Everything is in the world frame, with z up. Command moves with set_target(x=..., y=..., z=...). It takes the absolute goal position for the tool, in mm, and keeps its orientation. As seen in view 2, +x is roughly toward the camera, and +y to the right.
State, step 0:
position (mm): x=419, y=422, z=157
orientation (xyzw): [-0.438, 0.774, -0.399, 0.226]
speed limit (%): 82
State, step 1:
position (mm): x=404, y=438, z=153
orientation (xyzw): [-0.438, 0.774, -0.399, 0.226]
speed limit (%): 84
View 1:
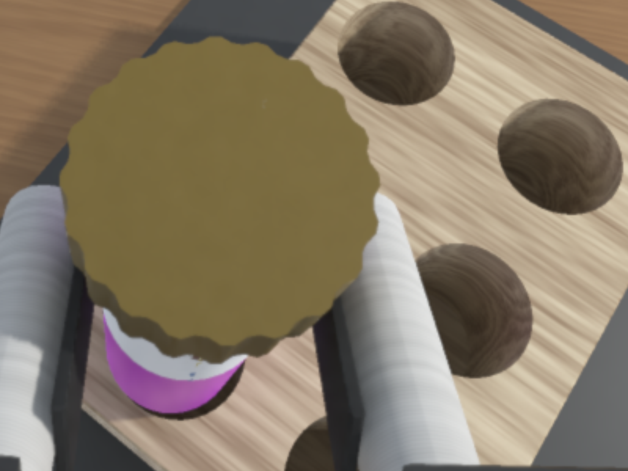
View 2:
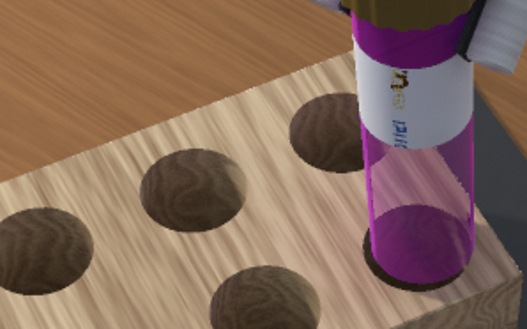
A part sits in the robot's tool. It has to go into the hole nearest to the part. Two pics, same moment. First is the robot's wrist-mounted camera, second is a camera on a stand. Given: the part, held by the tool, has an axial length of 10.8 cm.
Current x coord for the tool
404

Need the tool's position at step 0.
x=419, y=422, z=157

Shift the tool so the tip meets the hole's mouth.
set_target(x=403, y=437, z=150)

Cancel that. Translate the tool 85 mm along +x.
set_target(x=489, y=438, z=153)
